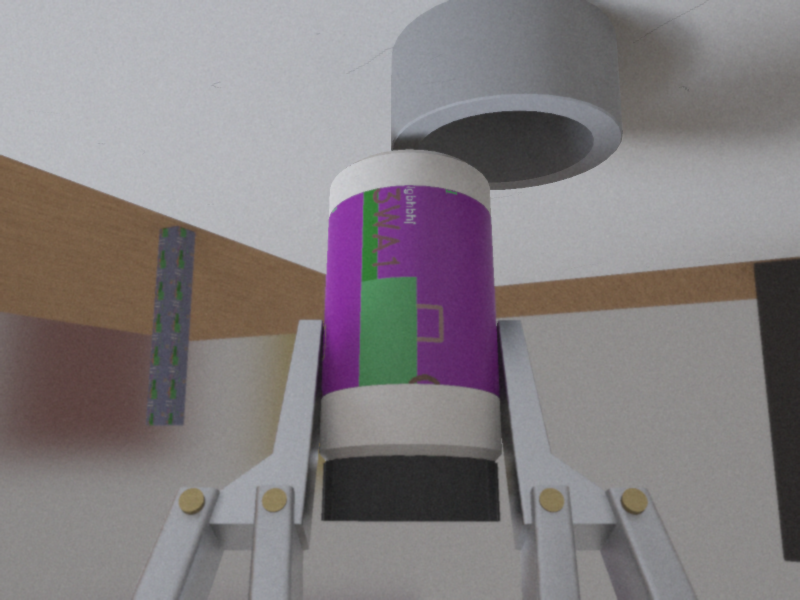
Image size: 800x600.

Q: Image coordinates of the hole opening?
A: (504,151)
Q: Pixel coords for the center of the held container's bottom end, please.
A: (409,188)
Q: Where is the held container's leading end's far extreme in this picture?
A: (414,219)
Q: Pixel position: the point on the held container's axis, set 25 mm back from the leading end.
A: (410,280)
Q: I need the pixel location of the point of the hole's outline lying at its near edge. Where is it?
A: (510,110)
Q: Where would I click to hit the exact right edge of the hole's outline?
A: (592,147)
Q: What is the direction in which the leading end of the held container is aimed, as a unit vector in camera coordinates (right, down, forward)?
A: [0.00, -0.95, 0.32]
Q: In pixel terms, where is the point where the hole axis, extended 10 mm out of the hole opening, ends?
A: (505,190)
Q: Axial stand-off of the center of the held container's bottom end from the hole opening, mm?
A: 6 mm
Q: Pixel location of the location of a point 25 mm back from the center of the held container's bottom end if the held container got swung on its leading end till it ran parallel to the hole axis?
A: (410,284)
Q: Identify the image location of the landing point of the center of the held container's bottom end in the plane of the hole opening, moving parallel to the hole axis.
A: (409,164)
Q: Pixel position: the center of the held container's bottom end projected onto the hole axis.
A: (504,175)
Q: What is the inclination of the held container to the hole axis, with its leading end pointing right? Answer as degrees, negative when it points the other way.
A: -1
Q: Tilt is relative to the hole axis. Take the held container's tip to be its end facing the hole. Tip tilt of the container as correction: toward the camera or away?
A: As correction, the tip should be tilted 8° toward the camera.
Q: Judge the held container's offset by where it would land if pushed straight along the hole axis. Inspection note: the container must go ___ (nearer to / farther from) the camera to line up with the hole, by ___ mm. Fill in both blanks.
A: Nearer to, 7 mm
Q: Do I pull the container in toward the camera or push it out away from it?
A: Pull it in toward the camera, 7 mm.
